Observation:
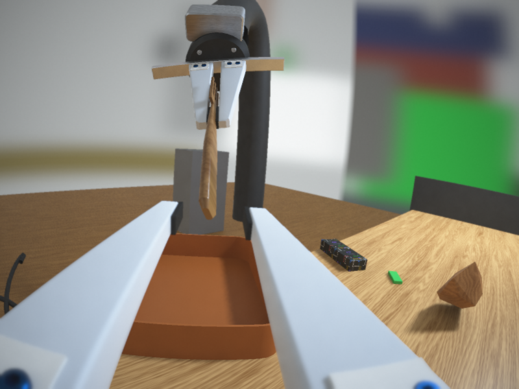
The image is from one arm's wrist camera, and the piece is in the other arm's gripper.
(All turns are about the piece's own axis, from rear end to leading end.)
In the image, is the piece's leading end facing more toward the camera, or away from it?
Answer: Toward
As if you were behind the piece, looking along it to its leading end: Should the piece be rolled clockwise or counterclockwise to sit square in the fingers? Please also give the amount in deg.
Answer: 10° counterclockwise
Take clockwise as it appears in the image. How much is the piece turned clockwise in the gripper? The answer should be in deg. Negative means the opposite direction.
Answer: -10
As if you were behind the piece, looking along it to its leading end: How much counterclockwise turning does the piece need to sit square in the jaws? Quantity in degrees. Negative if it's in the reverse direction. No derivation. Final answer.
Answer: 10
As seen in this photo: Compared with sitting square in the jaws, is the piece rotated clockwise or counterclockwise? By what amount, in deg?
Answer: 10° counterclockwise
